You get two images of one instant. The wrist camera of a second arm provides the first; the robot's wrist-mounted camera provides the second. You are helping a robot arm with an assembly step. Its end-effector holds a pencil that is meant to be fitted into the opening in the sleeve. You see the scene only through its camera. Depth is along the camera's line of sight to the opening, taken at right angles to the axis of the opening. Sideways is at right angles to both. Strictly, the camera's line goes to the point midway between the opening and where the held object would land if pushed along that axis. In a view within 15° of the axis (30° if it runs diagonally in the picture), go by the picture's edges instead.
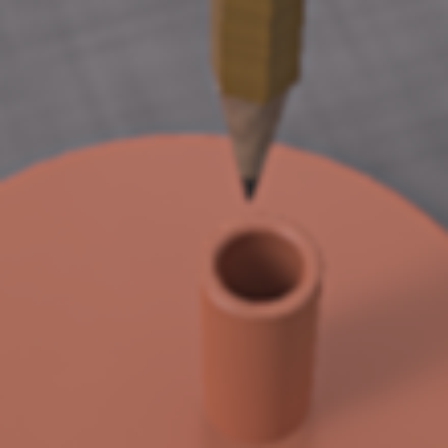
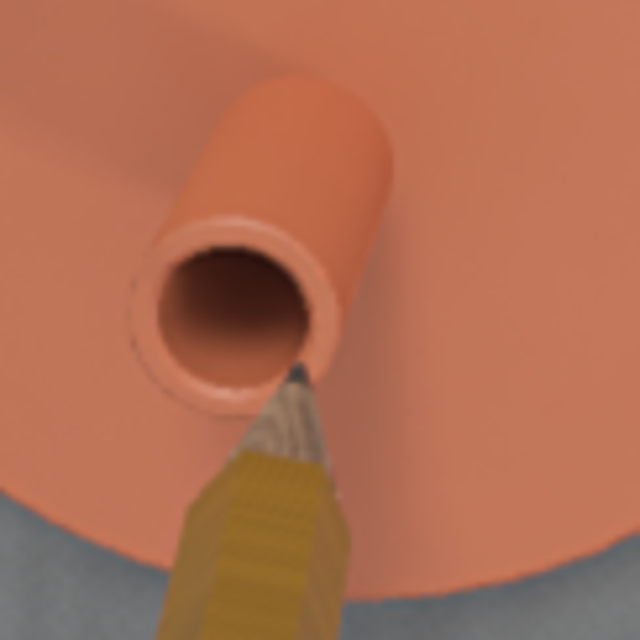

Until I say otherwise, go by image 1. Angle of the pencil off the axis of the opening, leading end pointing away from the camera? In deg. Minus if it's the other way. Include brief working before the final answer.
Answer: If it were straight, the pencil would be seen about 36° from end-on
It's seen about 40° from end-on
Its tail end leans 40 - 36 = 4° away from the camera, so its leading end points towards the camera
Answer: -4

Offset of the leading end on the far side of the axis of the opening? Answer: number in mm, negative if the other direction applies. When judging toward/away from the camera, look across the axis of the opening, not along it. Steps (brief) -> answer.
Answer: Image 1: leading end at [249, 198], opening at [260, 263]
Image 2: leading end at [300, 369], opening at [231, 320]
Let g be the gap along the axis, d the offset away from image 1's camera, and s the offset to the right in image 1
s ≈ -1.6 mm
In image 1 it looks 8.3 mm out along the axis: 0.55 g + 0.84 d + 0.01 s = 8.3
In image 2 it looks 5.9 mm across the axis (right is positive): 1.0 d - 0.03 s = 5.9
Solving: g = 6.2 mm, d = 5.9 mm
Answer: 5.9

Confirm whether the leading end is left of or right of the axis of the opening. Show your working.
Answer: Leading end at [249, 198], opening at [260, 263]
Gap along the axis ≈ 6.1 mm
Pushed straight in, it lands at [248, 225]
Its miss has a component of 12.7 px left
Scale that way ≈ 7.78 px/mm
Offset = 12.7 / 7.78 = 1.6 mm
Answer: Left

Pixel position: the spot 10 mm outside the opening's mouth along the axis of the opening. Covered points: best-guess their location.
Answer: [261, 218]

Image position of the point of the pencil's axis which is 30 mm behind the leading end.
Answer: [256, 24]

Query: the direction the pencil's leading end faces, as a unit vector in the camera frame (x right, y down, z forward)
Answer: [0.05, 0.58, 0.81]

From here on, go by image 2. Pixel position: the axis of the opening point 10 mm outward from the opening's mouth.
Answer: [207, 373]

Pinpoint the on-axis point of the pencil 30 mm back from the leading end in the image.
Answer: [259, 578]

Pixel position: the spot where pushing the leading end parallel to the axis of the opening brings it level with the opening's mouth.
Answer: [312, 337]

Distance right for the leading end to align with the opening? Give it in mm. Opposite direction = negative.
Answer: -6.0

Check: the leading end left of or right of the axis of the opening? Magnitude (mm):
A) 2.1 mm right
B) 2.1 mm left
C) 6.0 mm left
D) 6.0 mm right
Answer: D
